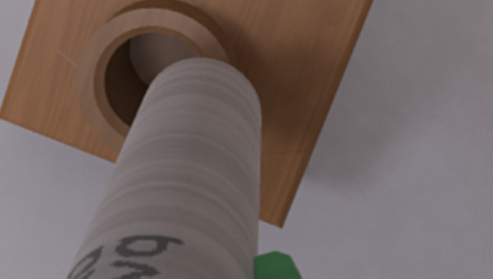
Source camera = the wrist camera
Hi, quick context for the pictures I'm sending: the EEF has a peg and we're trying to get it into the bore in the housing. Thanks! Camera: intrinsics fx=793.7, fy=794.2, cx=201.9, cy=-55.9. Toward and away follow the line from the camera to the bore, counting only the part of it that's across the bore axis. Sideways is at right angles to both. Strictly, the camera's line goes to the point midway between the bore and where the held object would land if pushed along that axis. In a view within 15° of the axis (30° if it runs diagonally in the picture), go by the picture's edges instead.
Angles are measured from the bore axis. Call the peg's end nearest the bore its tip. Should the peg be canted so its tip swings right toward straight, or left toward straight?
Right

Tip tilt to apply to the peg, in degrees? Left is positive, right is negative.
-2°

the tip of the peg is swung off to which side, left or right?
left

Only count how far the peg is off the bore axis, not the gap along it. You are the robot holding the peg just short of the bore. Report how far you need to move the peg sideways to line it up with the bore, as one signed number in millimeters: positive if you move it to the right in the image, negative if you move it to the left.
-11.6 mm

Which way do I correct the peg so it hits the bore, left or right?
left

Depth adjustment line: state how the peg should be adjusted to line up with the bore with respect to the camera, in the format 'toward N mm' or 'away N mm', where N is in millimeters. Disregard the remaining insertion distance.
away 6.2 mm

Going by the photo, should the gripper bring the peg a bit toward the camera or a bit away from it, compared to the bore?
A bit away from the camera, 6.2 mm.

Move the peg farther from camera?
Yes
